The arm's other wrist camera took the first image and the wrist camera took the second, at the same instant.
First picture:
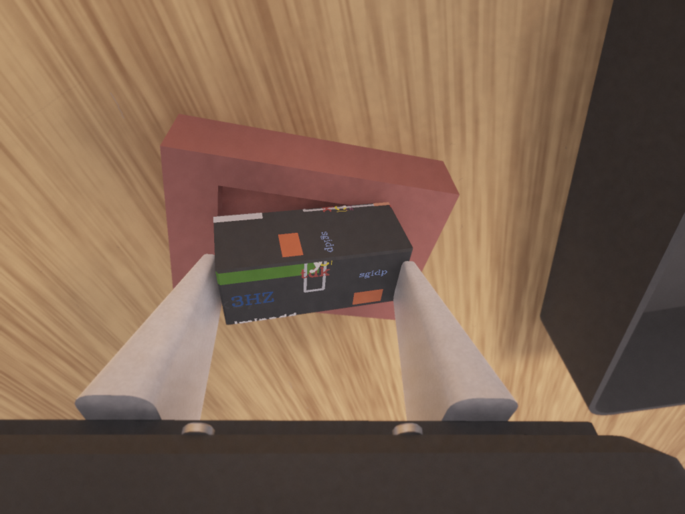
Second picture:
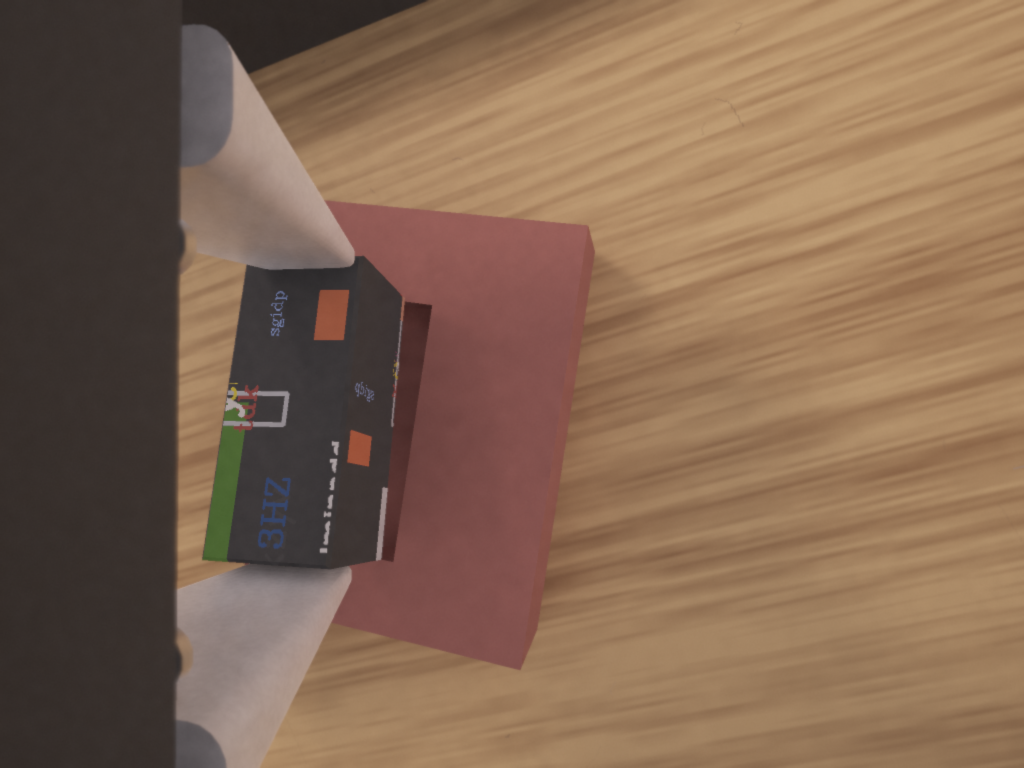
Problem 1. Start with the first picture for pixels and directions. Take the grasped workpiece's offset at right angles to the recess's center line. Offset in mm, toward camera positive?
1.3 mm
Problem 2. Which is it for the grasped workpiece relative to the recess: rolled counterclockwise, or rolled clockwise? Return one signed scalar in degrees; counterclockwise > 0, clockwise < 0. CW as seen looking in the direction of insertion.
8.0
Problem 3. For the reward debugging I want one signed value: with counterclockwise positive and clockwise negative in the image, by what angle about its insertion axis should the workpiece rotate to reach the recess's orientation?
-8.0°
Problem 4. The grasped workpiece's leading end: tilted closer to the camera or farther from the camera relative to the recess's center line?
closer
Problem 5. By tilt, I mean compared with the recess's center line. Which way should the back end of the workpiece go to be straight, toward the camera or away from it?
Toward the camera, by 1.8°.
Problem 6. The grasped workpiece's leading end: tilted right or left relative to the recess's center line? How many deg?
left, 10.8 degrees
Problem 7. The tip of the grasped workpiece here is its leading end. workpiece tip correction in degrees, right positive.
10.8
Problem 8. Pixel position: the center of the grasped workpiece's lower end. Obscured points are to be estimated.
(304, 236)
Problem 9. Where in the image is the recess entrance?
(302, 228)
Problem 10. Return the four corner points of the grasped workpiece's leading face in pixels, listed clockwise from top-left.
(215, 217), (385, 202), (376, 251), (224, 268)
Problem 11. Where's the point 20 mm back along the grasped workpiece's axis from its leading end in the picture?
(316, 282)
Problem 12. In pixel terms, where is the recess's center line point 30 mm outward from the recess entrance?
(300, 297)
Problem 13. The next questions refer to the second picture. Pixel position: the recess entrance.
(359, 424)
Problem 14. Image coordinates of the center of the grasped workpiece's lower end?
(342, 422)
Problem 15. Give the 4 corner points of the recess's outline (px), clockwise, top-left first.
(327, 291), (432, 305), (393, 562), (290, 539)
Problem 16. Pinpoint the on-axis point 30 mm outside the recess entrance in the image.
(276, 432)
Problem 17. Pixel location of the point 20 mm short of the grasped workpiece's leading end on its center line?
(291, 404)
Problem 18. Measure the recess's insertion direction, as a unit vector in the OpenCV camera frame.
[0.20, 0.02, 0.98]
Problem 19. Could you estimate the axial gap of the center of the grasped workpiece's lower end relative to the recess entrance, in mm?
5.3 mm
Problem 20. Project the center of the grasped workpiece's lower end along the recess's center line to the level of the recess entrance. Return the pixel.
(354, 421)
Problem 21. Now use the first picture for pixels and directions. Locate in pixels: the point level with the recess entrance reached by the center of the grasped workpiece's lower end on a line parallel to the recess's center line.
(304, 225)
